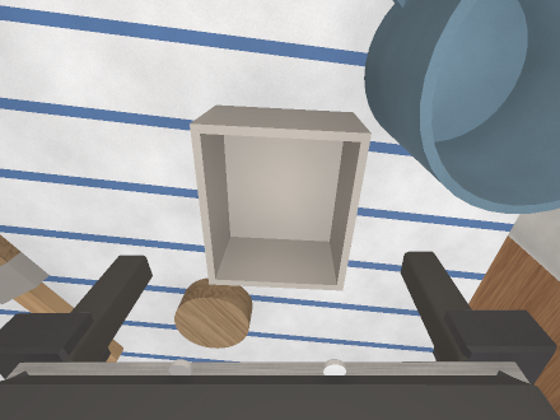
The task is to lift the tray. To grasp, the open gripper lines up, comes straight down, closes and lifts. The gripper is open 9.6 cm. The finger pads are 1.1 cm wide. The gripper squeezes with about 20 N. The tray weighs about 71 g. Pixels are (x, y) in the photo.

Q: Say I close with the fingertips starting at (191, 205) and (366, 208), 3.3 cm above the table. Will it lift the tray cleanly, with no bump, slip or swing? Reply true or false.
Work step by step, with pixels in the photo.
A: Way in: clear.
The fingers overlap it by 1.3 cm from their tips.
Width at the pads: 7.8 cm
Once gripped, the pads press on it head-on.
Weight: about 71 g
Center of mass: (280, 195), 0.2 cm horizontally from the middle of where it's gripped
The pads can hold that.
Answer: true
